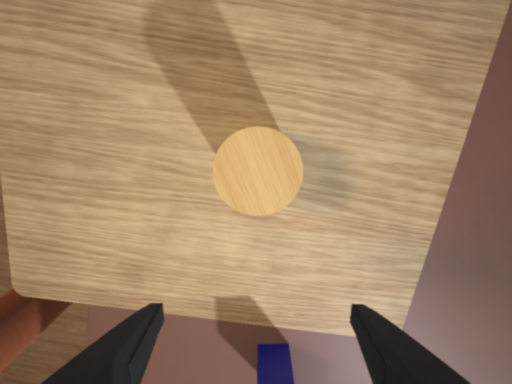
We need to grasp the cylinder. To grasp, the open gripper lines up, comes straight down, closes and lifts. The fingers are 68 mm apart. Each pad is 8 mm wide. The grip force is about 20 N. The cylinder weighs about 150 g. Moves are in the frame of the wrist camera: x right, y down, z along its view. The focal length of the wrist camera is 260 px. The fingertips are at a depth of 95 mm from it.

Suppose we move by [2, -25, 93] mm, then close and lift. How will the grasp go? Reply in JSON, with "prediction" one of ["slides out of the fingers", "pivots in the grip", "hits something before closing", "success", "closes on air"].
{"prediction": "closes on air"}

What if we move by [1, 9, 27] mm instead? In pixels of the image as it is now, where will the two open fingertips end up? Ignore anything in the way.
[185, 305] and [331, 306]

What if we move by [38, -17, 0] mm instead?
[268, 264] and [455, 265]

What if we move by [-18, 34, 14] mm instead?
[132, 378] and [295, 379]

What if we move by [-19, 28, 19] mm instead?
[135, 356] and [290, 357]

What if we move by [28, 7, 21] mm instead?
[243, 305] and [396, 305]

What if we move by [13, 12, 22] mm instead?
[209, 316] and [361, 317]

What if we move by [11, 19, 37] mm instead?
[211, 315] and [346, 316]
